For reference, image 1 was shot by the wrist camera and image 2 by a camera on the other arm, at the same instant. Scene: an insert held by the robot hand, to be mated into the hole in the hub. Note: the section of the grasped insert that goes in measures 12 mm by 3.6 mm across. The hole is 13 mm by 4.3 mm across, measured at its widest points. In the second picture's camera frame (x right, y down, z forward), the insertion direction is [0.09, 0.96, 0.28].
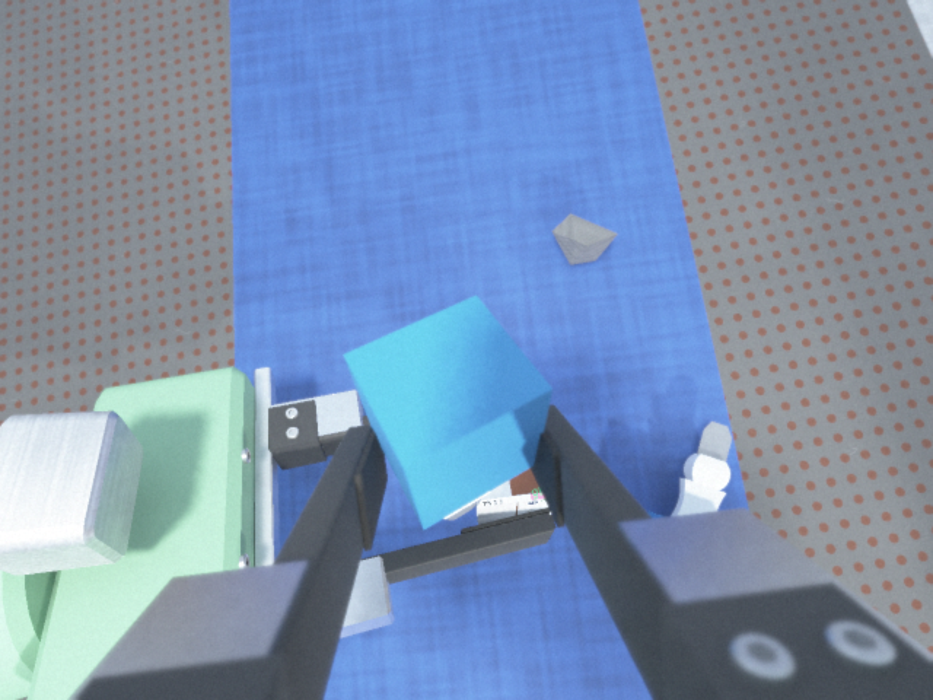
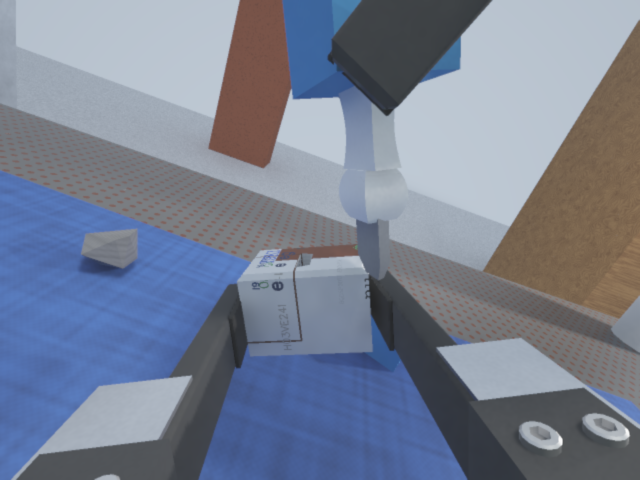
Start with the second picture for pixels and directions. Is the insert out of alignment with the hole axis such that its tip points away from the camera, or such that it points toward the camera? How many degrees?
1° toward

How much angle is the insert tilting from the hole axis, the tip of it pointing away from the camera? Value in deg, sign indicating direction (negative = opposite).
-1

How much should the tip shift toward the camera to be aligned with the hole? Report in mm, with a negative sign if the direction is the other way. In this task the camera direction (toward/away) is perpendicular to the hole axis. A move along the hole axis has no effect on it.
-17

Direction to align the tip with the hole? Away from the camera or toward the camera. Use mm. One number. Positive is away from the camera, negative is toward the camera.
17

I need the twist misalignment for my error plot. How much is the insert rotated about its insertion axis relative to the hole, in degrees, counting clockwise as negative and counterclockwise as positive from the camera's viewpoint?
24°

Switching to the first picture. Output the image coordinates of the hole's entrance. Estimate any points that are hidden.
[502, 446]

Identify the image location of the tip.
[460, 512]

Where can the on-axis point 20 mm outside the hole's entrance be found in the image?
[503, 417]

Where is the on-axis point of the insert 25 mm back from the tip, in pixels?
[457, 481]

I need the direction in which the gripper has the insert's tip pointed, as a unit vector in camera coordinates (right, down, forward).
[0.03, 0.60, 0.80]

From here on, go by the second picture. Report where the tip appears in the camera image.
[375, 275]

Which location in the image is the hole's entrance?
[304, 259]

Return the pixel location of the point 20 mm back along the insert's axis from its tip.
[371, 199]

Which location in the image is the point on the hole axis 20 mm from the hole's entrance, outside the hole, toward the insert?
[297, 196]

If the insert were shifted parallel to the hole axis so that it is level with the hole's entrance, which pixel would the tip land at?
[375, 276]

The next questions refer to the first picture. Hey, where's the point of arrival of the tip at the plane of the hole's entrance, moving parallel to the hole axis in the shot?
[460, 512]
